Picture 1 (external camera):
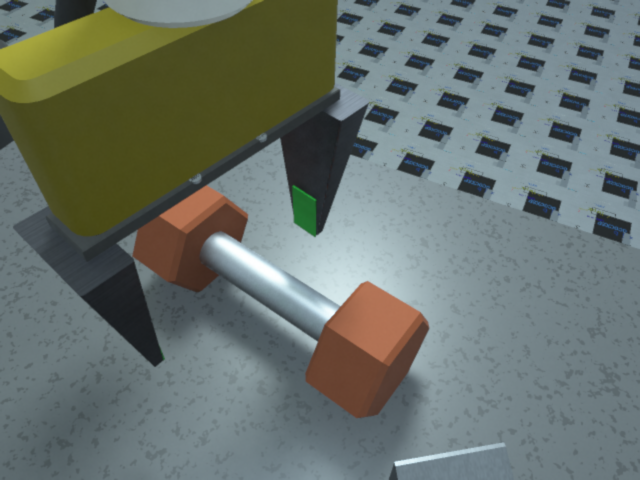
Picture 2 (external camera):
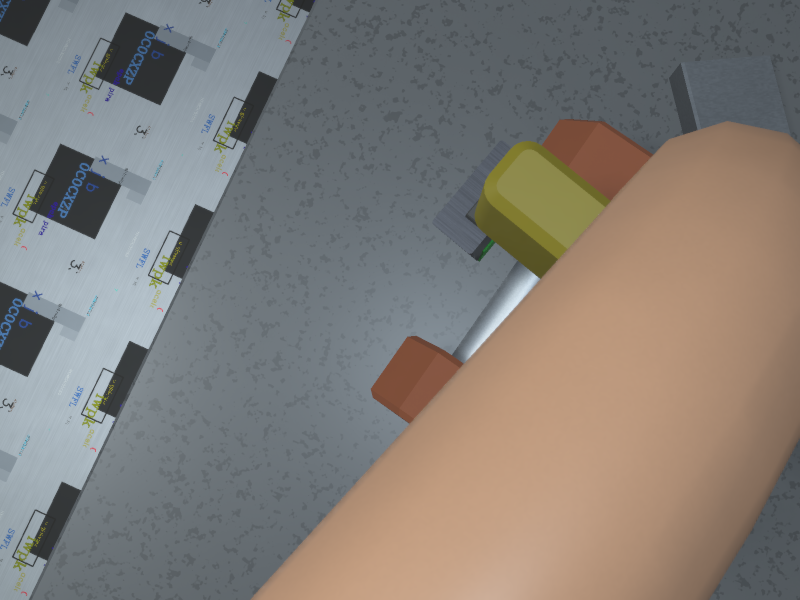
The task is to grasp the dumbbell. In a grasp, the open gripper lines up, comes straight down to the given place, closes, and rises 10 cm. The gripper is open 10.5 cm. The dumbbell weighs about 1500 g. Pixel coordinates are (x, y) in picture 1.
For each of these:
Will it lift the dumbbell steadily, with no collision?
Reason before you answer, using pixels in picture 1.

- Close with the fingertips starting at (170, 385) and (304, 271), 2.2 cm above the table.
Way in: clear.
The fingers overlap it by 2.1 cm from their tips.
Width at the pads: 2.4 cm
Once gripped, the pads press on it head-on.
Weight: about 1500 g
Center of mass: (273, 287), 0.1 cm horizontally from the middle of where it's gripped
The pads can hold that.
Answer: Yes
